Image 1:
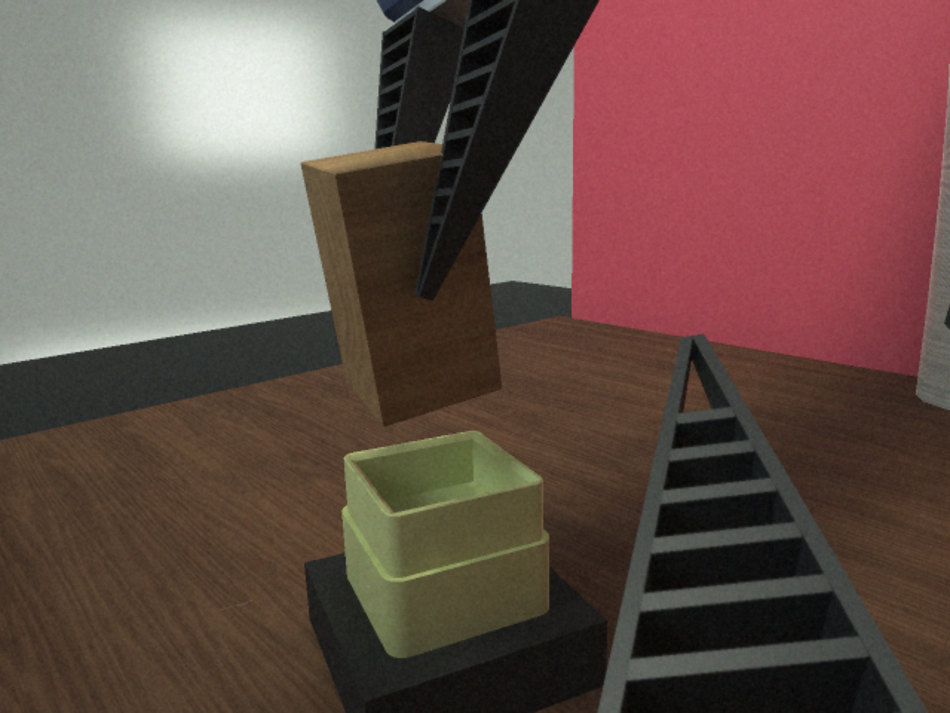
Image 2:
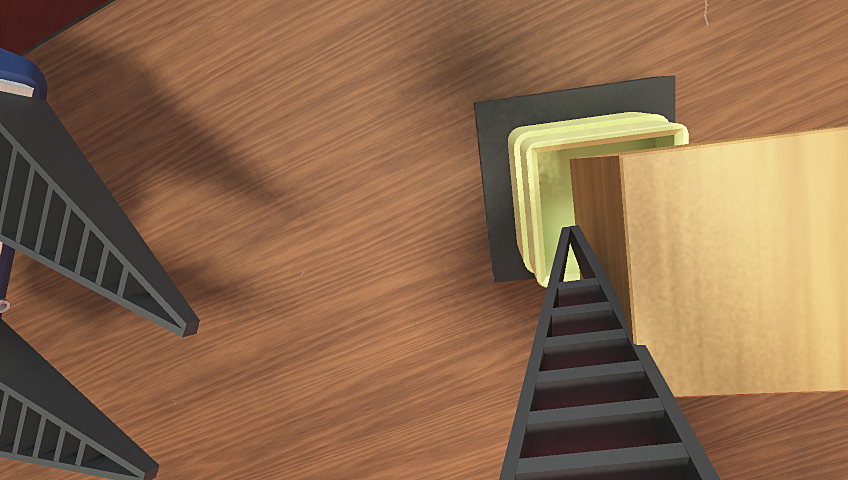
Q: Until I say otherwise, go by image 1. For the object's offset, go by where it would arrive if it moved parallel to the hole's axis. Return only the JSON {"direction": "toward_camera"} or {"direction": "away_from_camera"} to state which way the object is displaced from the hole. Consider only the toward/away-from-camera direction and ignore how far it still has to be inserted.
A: {"direction": "away_from_camera"}
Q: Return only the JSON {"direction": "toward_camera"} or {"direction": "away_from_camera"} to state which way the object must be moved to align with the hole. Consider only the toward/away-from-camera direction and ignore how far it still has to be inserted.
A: {"direction": "toward_camera"}
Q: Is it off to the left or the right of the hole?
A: left
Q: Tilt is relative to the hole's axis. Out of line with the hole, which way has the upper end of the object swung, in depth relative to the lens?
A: Toward the lens
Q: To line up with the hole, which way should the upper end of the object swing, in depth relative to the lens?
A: Away from the lens
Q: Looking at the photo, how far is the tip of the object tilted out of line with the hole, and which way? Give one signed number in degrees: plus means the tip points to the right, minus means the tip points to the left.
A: 6°
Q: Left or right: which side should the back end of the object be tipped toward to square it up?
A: Right
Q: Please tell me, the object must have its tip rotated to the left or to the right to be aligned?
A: To the left.
